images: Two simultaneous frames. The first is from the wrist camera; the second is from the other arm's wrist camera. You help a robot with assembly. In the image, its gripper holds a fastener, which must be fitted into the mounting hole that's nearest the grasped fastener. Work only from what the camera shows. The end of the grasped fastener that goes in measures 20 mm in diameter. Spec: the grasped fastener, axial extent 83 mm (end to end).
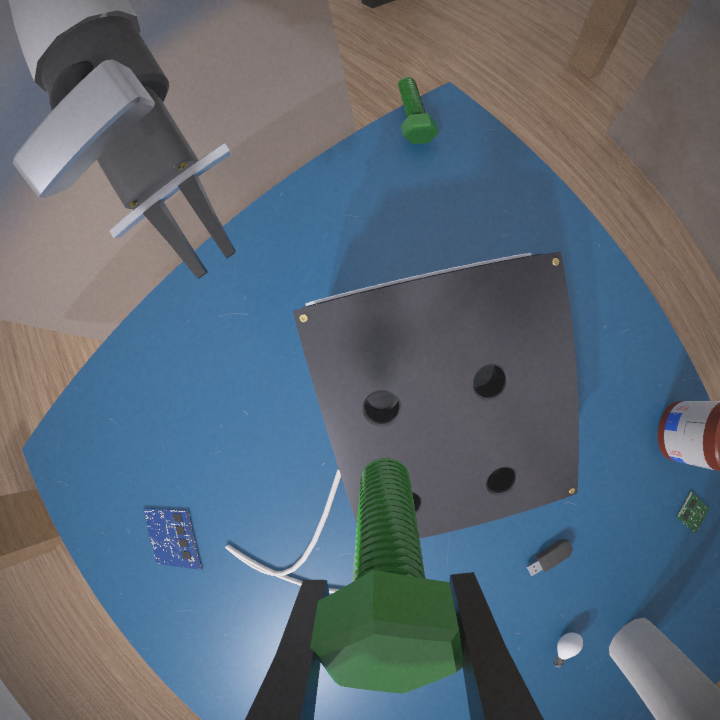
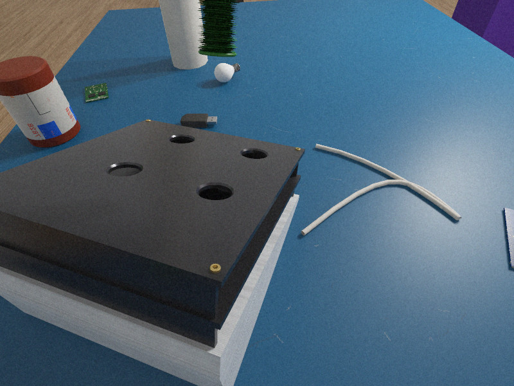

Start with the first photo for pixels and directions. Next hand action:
It's lined up and straight, so slide it straight in.
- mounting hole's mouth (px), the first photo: (382, 408)
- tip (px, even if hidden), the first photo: (385, 478)
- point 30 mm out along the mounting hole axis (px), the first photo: (383, 429)
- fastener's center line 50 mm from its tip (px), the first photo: (388, 568)
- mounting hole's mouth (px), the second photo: (215, 190)
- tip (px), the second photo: (217, 54)
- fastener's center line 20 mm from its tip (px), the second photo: (218, 8)
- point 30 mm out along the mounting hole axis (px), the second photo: (216, 145)
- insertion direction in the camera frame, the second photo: [-0.08, 0.88, 0.47]
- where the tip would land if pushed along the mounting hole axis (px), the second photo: (215, 190)
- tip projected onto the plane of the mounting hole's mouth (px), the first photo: (381, 408)
